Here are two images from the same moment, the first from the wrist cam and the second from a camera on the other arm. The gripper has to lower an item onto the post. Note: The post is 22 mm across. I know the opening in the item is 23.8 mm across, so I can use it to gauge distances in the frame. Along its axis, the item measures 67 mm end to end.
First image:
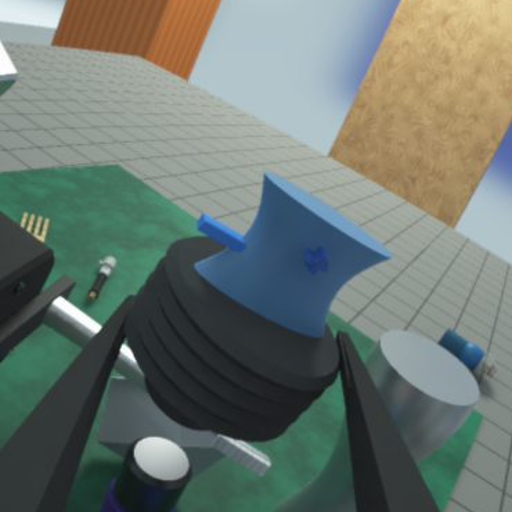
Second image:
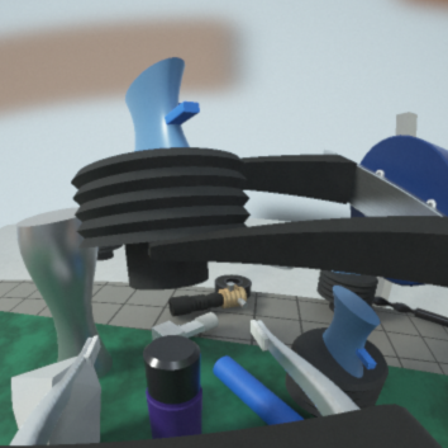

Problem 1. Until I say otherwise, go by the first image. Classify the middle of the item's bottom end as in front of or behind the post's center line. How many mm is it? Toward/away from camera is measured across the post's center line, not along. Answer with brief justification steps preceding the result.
The first image: bottom at (184, 394), post at (161, 458)
The second image: bottom at (169, 281), post at (171, 347)
Let g be the gap along the axis, d the offset away from the first image's camera, and s the offset to the right in the first image
s ≈ -2.0 mm
In the first image it looks 19.3 mm out along the axis: 0.71 g + 0.7 d + 0.01 s = 19.3
In the second image it looks 0.5 mm across the axis (right is positive): -1.0 d - 0.04 s = 0.5
Solving: g = 27.6 mm, d = -0.4 mm
Answer: in front, 0.4 mm
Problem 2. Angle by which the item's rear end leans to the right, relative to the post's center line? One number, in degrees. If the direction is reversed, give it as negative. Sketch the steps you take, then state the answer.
Bottom at (184, 394)
50 mm back along its center line: (290, 268)
If it were straight, that would be at (252, 248)
The difference has a component of 43.3 px to the right
At about 4.03 px/mm, that's 43.3 / 4.03 = 10.7 mm
Its rear end leans asin(10.7 / 50) = 12° that way, so its bottom points to the left
Answer: 12
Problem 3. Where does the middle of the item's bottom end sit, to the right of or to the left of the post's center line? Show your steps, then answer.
Bottom at (184, 394), post at (161, 458)
Gap along the axis ≈ 27.7 mm
Pushed straight on, it lands at (155, 456)
Its miss has a component of 6.3 px to the left
Scale that way ≈ 3.19 px/mm
Offset = 6.3 / 3.19 = 2.0 mm
Answer: left
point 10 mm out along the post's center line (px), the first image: (171, 437)
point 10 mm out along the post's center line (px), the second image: (170, 324)
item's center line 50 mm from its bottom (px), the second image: (155, 131)
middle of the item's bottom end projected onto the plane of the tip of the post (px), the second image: (172, 350)
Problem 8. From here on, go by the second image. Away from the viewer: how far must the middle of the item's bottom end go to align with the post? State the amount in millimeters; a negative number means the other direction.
1.9
